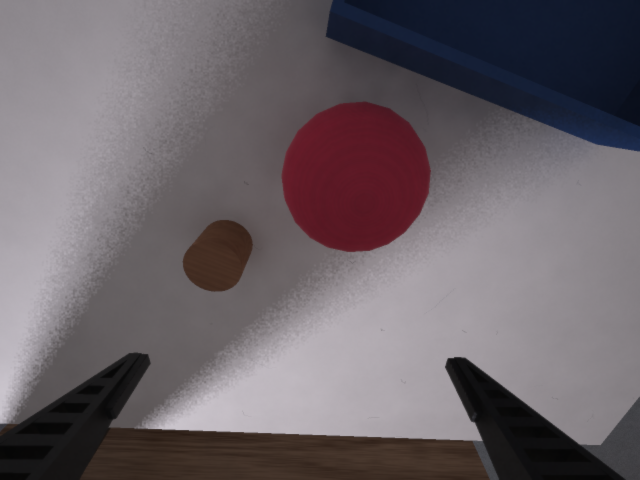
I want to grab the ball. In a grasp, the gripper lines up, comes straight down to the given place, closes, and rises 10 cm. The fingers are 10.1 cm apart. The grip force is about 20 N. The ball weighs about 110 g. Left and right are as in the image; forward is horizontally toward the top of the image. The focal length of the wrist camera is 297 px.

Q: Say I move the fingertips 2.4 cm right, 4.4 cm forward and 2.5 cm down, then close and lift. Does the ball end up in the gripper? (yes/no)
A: no
